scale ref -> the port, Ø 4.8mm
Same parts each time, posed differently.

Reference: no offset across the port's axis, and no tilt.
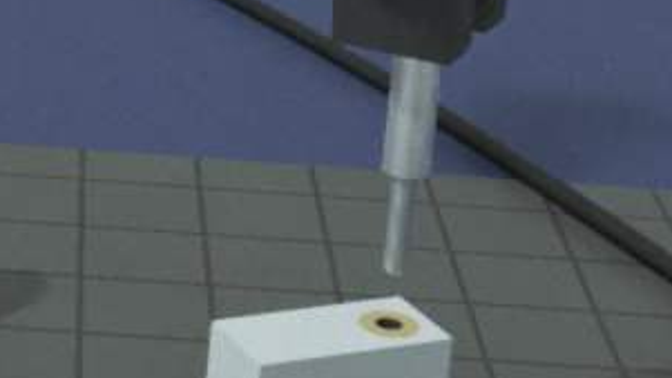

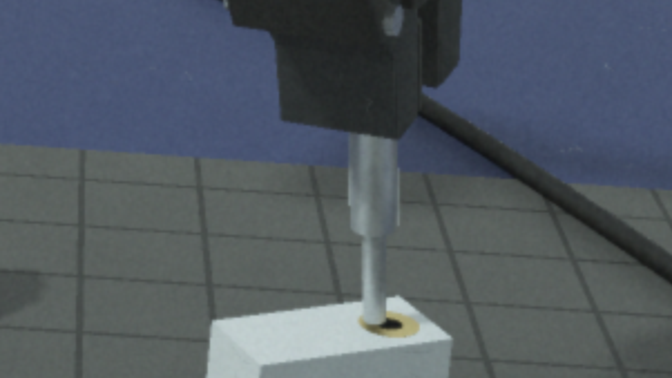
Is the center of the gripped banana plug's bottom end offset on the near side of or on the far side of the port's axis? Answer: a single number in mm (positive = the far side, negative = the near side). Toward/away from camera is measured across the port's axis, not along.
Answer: -1
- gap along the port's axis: 1 mm

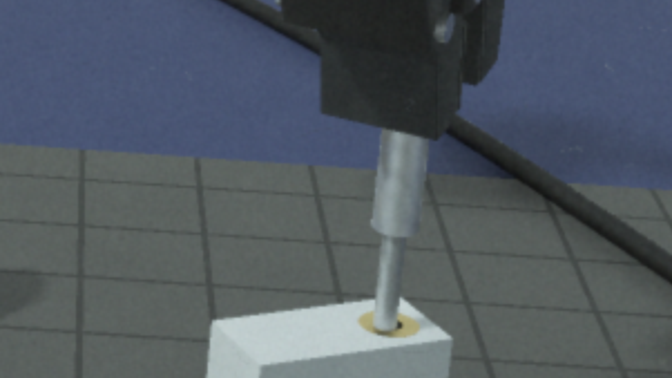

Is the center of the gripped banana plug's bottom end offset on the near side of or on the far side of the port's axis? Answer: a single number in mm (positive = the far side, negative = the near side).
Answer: -2
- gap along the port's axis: 0 mm

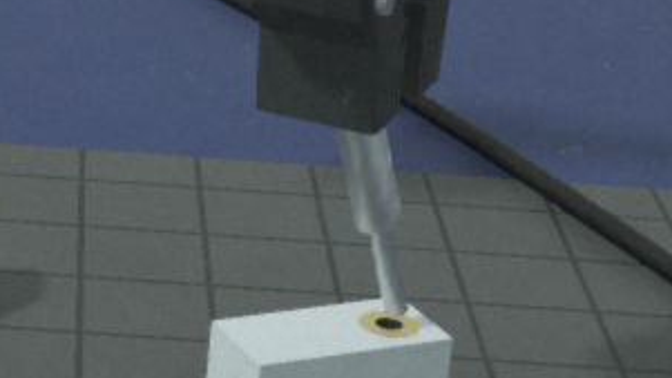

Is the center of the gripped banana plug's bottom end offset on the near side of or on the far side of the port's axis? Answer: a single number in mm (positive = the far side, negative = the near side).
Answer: 0
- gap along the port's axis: 2 mm

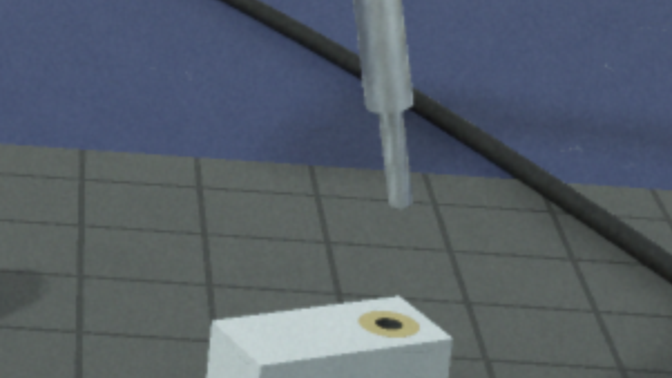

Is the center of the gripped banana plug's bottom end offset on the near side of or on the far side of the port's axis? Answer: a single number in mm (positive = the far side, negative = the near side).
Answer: +2
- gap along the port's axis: 21 mm

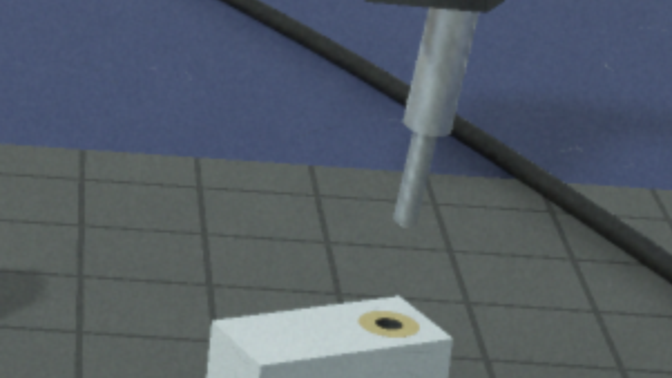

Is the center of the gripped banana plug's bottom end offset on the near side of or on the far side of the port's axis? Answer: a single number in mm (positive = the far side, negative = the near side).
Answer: -3
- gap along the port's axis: 20 mm
